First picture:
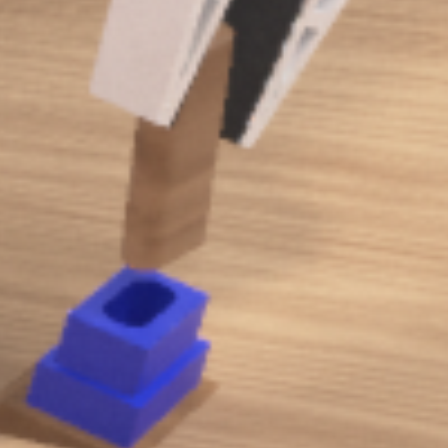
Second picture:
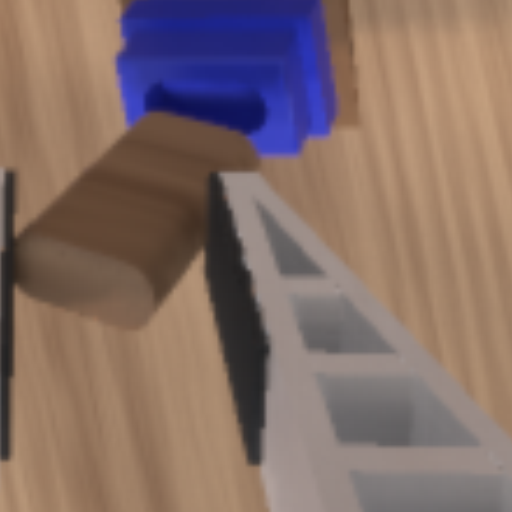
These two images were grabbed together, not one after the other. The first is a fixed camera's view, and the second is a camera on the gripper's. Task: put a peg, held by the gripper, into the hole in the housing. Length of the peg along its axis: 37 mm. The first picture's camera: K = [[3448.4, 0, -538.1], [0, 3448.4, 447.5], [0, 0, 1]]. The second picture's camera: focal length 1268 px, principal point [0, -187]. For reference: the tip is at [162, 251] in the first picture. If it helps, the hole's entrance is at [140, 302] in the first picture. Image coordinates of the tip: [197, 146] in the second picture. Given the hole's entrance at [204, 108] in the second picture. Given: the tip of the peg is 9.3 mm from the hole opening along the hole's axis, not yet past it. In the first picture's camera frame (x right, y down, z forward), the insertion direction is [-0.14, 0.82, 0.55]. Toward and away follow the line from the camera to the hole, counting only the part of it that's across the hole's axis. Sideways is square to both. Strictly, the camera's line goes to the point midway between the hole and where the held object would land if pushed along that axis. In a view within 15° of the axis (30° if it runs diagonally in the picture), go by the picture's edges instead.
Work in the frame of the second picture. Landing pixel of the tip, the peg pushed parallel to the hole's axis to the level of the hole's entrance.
[215, 112]
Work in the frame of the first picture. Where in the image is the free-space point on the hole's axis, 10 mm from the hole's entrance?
[156, 249]
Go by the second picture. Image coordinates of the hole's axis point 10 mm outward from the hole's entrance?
[183, 145]
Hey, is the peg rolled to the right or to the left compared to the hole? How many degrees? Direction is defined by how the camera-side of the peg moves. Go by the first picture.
Left, 12 degrees
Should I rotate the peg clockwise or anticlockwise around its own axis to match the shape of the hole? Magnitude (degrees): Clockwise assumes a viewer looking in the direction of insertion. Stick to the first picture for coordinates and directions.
Anticlockwise, 12 degrees
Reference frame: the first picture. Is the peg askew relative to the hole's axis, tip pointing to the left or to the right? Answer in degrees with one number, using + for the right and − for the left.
8
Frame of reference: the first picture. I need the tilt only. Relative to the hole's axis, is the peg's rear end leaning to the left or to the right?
Left
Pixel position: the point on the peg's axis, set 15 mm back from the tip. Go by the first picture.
[173, 166]
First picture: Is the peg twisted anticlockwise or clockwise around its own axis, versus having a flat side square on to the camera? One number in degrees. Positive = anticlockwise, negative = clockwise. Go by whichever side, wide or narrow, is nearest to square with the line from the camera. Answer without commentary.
-33
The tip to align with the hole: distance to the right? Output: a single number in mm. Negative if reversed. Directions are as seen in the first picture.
-1.0
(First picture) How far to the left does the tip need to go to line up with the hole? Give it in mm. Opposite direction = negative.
1.0
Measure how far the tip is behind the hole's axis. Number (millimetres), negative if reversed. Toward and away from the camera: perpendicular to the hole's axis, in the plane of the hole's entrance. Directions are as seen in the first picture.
1.3
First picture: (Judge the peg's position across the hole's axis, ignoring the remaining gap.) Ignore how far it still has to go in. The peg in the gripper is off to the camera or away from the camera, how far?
Away from the camera, 1.3 mm.
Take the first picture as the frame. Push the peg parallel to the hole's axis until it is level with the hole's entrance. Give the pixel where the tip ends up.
[147, 301]
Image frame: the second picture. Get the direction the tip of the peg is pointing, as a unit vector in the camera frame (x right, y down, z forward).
[0.47, -0.16, 0.87]
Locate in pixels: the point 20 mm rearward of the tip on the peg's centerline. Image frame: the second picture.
[138, 213]
